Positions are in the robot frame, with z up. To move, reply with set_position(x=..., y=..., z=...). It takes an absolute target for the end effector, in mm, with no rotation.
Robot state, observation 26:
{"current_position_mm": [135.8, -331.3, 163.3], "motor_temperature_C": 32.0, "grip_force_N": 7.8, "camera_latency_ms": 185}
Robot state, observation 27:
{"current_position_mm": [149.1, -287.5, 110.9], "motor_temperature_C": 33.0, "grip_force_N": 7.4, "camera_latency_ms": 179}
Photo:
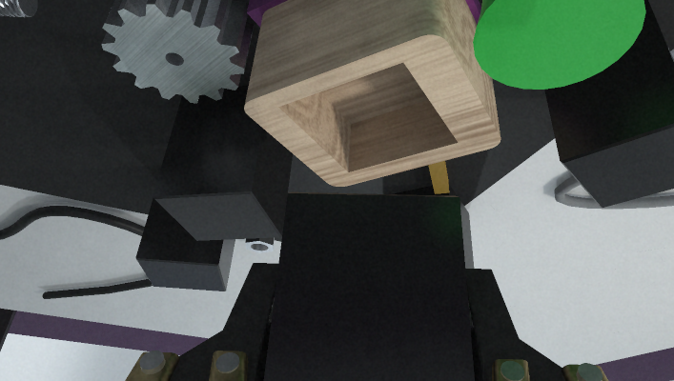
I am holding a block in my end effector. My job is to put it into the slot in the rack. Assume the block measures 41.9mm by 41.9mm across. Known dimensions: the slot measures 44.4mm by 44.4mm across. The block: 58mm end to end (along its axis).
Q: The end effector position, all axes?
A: [149.1, -287.5, 110.9]
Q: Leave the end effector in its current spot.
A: set_position(x=149.1, y=-287.5, z=110.9)
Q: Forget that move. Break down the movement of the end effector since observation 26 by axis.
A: [13.3, 43.8, -52.4]
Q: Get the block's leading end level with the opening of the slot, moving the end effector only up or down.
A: set_position(x=149.1, y=-287.5, z=69.1)
